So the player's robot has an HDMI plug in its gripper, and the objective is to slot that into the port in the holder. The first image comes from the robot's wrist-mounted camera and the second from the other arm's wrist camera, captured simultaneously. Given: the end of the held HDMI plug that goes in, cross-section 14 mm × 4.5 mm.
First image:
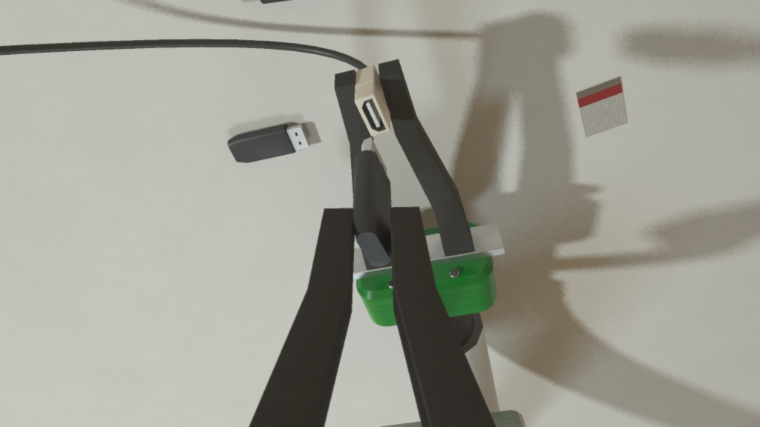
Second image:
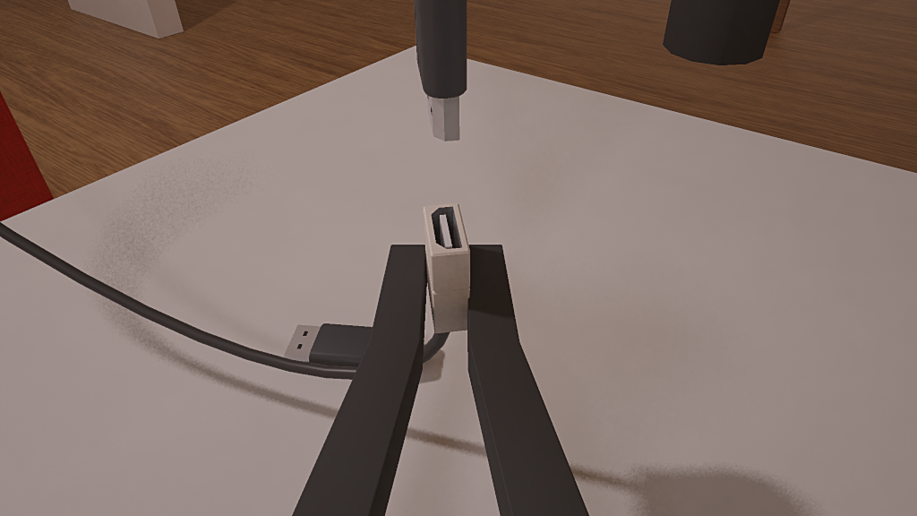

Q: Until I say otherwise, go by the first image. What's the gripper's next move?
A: It's lined up and straight, so push it straight in.
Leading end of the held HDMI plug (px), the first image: (373, 154)
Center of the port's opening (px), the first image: (373, 116)
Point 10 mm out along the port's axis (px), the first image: (373, 131)
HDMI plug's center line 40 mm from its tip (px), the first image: (373, 238)
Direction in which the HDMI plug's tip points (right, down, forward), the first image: [-0.01, -0.69, 0.73]
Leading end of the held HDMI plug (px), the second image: (442, 123)
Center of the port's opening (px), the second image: (445, 227)
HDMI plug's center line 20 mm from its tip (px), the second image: (439, 13)
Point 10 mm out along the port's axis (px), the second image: (444, 187)
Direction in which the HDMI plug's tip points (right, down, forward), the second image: [0.01, 0.76, 0.65]
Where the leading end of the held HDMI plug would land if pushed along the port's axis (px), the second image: (445, 227)
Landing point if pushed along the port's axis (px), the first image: (373, 116)
